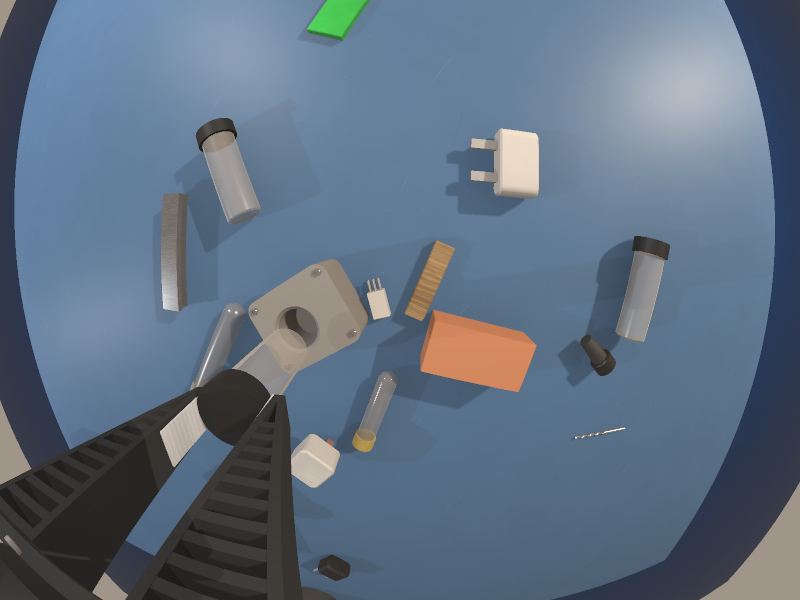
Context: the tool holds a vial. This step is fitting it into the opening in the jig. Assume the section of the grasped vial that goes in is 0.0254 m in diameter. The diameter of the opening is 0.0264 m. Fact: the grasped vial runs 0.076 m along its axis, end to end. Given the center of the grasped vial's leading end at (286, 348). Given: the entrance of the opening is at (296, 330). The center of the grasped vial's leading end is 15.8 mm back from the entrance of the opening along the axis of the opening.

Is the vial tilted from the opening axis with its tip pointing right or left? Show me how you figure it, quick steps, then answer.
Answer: Tip at (286, 348)
50 mm back along its center line: (253, 386)
If it were straight, that would be at (247, 385)
The difference has a component of 6.5 px right
At about 1.88 px/mm, that's 6.5 / 1.88 = 3.5 mm
Its tail end leans asin(3.5 / 50) = 4° that way, so its tip points left
Final answer: Left
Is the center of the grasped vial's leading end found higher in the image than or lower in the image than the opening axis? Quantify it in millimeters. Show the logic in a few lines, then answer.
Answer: Tip at (286, 348), opening at (296, 330)
Gap along the axis ≈ 15.8 mm
Pushed straight in, it lands at (296, 339)
Its miss has a component of 10.0 px toward the bottom of the picture
Scale that way ≈ 1.52 px/mm
Offset = 10.0 / 1.52 = 6.6 mm
Final answer: Lower, 6.6 mm
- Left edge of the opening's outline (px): (277, 329)
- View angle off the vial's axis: 28°
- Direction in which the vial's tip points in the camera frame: [-0.01, -0.21, 0.98]
